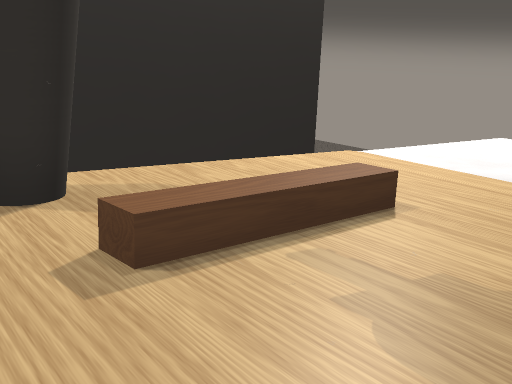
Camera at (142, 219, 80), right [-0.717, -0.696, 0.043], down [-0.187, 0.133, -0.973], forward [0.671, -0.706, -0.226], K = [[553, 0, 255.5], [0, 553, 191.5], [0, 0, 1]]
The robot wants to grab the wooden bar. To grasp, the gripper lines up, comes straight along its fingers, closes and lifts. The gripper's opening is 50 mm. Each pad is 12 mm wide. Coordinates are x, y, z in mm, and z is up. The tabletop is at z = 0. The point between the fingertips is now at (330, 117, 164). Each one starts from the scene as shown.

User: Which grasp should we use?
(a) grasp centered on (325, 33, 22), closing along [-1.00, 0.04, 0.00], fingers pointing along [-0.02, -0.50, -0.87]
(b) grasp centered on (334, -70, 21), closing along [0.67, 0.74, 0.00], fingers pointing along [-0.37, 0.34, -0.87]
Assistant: (a)
